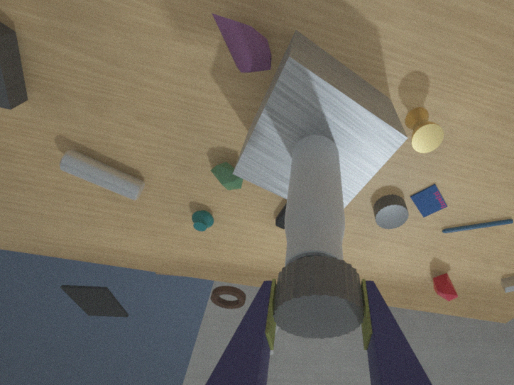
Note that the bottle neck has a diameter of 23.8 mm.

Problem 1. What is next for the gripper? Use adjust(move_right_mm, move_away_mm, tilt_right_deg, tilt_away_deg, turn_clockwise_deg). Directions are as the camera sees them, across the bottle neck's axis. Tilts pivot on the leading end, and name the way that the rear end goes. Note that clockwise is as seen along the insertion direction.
adjust(-1.8, 3.2, 0, 0, 0)

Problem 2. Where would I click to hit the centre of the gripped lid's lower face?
(318, 281)

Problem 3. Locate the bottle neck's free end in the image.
(314, 270)

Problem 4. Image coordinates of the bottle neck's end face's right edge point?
(342, 270)

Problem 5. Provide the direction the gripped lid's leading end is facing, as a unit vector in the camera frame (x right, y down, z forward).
[0.00, -0.73, 0.69]

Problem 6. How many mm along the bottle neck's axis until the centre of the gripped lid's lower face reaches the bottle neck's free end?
7.6 mm

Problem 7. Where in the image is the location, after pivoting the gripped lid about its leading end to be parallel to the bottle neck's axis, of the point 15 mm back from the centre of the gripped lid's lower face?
(318, 318)
